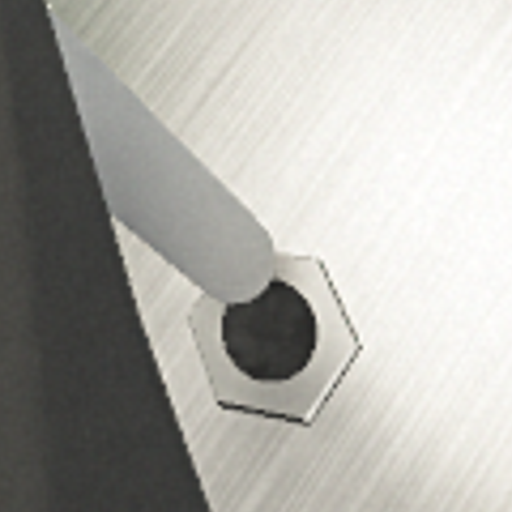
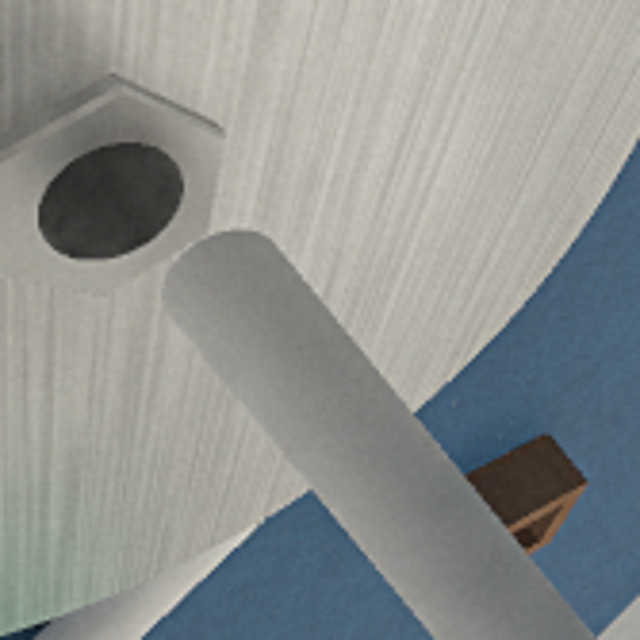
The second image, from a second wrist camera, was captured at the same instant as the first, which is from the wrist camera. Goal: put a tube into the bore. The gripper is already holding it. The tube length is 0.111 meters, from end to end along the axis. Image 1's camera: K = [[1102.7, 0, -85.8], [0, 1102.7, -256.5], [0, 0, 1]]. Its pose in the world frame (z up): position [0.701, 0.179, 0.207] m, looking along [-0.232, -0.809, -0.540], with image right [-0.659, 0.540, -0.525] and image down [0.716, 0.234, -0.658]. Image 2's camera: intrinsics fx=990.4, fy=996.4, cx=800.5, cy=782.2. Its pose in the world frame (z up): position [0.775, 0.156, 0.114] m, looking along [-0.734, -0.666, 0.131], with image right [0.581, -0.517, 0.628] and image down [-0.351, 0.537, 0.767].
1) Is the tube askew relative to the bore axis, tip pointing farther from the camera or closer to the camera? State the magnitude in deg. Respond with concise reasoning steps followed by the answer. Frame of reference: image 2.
If it were straight, the tube would be seen about 60° from end-on
It's seen about 56° from end-on
Its tail end leans 60 - 56 = 4° closer to the camera, so its tip points farther from the camera
=> Farther, 4 degrees
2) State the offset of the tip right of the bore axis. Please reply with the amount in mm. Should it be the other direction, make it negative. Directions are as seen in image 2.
3.2
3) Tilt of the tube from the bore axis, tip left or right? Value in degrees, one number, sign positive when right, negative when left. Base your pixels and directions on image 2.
1
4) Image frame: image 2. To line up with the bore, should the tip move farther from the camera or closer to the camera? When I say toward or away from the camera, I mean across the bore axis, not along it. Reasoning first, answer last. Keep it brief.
Image 2: tip at (223, 280), bore at (113, 204)
Image 1: tip at (231, 256), bore at (268, 329)
Let g be the gap along the axis, d the offset away from image 2's camera, and s the offset to the right in image 2
s ≈ 3.2 mm
In image 2 it looks 9.2 mm out along the axis: 0.83 g + 0.56 d - 0.01 s = 9.2
In image 1 it looks 3.2 mm across the axis (right is positive): 0.75 d - 0.66 s = 3.2
Solving: g = 6.3 mm, d = 7.1 mm
=> Closer
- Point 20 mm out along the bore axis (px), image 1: (213, 270)
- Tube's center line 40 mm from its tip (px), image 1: (110, 144)
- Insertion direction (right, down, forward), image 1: [0.52, 0.66, 0.54]
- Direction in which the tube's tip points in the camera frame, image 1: [0.53, 0.61, 0.59]
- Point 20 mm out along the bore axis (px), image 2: (268, 387)
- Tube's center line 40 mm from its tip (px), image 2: (486, 601)
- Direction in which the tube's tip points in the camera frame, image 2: [-0.63, -0.78, -0.06]
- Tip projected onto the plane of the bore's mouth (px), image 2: (178, 226)
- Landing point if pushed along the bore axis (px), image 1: (247, 274)
